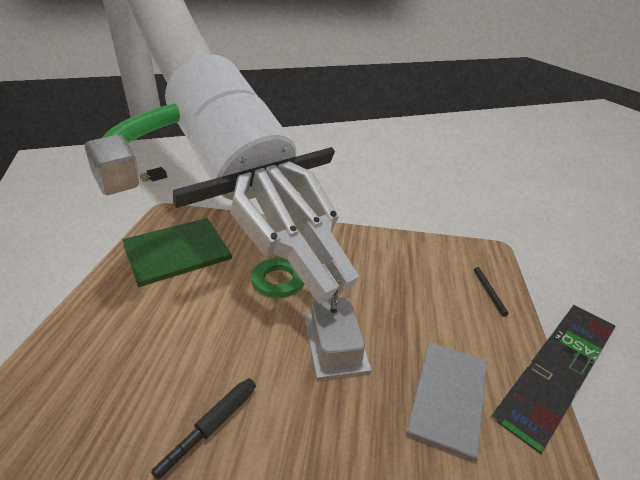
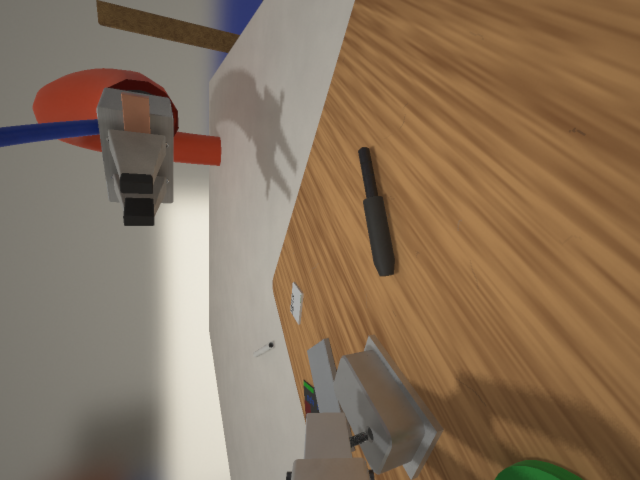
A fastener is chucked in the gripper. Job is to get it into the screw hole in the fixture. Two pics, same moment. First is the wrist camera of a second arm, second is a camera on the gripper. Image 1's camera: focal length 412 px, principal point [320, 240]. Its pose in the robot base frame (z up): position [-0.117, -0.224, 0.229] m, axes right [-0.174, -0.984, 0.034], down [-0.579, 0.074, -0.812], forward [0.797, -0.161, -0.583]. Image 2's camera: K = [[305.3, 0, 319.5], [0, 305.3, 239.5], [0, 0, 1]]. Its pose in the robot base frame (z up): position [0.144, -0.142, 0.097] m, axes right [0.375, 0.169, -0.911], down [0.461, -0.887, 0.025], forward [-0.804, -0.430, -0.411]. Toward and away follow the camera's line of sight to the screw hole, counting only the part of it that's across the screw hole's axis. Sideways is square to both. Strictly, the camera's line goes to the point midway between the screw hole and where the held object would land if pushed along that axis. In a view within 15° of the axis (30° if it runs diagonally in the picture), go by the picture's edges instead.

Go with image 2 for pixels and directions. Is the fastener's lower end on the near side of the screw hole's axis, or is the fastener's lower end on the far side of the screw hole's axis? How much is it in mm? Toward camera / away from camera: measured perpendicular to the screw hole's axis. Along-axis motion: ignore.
0.3 mm to the near side
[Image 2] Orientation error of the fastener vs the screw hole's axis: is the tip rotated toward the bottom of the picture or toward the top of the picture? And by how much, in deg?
2° up
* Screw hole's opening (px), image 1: [333, 309]
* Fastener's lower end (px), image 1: [333, 307]
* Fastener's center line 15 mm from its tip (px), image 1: [334, 290]
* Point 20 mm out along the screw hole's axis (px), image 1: [335, 288]
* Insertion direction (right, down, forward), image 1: [-0.03, 0.81, 0.58]
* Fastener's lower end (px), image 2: [366, 436]
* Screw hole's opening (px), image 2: [369, 434]
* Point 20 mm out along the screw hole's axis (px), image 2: [329, 447]
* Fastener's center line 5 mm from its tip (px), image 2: [356, 439]
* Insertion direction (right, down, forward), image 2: [0.91, -0.03, 0.41]
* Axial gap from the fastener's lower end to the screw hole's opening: 1.9 mm
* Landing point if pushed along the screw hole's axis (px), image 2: [369, 434]
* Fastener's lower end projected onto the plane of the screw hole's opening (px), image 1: [333, 309]
